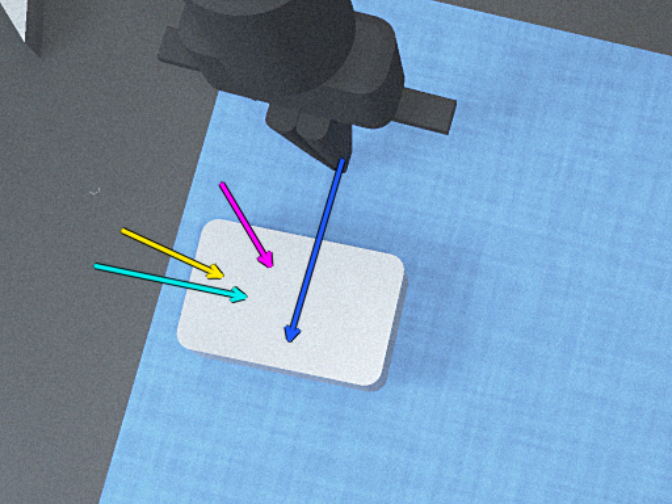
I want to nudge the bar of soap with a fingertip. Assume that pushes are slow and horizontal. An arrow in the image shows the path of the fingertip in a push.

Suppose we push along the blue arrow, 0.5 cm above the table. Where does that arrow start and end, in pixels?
From [342, 160] to [289, 339]

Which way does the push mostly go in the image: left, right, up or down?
down

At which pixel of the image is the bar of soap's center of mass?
[295, 306]

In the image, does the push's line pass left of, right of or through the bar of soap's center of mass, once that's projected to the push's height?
Through it

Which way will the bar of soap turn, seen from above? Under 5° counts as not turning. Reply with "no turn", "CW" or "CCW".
no turn
